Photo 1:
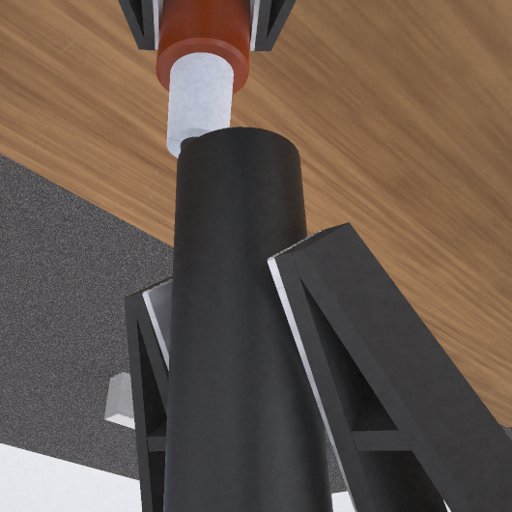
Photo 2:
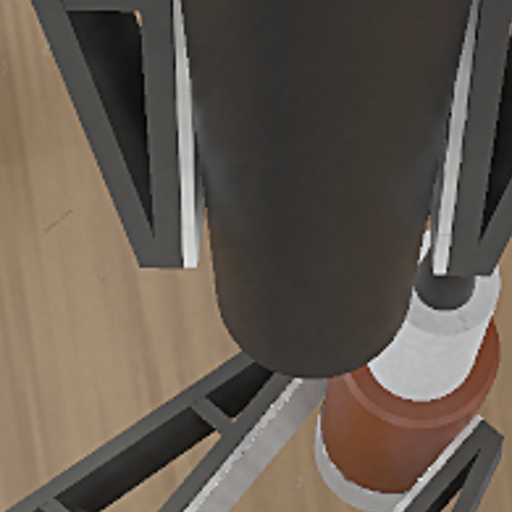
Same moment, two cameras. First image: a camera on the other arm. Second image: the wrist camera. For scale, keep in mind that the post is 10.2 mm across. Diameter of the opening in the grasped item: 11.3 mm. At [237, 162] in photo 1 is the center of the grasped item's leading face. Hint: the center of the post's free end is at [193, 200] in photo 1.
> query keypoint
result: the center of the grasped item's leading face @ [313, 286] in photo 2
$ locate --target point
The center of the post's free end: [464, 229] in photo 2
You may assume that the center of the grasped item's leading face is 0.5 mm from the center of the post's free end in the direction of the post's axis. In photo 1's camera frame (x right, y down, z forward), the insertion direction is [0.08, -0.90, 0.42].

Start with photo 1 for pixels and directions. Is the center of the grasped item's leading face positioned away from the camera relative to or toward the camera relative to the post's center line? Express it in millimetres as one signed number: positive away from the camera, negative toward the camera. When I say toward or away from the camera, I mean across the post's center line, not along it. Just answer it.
-11.2

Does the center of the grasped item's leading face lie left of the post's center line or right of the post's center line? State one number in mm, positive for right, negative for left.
5.5

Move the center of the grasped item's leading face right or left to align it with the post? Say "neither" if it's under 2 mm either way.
Left

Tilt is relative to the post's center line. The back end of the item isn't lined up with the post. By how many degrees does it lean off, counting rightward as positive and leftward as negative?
+2.3°

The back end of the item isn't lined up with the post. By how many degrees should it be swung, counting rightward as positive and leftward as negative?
-2.3°

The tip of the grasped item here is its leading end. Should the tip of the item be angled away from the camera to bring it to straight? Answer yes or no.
no

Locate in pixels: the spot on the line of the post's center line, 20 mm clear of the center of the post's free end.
[184, 340]

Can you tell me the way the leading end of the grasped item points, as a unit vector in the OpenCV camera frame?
[0.04, -0.89, 0.46]

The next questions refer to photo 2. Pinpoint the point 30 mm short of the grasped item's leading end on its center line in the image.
[323, 41]

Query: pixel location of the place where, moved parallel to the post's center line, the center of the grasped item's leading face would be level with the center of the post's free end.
[313, 289]

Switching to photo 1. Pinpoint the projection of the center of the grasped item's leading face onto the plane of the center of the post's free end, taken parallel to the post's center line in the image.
[237, 159]
